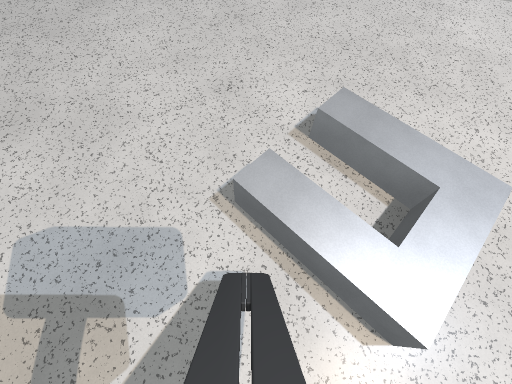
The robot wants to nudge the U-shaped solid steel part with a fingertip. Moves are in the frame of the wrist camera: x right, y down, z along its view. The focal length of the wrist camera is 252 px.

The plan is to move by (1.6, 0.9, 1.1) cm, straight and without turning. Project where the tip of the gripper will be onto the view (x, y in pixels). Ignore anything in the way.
(280, 286)

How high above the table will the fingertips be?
1.0 cm

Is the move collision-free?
Yes

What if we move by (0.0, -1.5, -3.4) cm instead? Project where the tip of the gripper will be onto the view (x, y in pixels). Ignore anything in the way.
(241, 266)
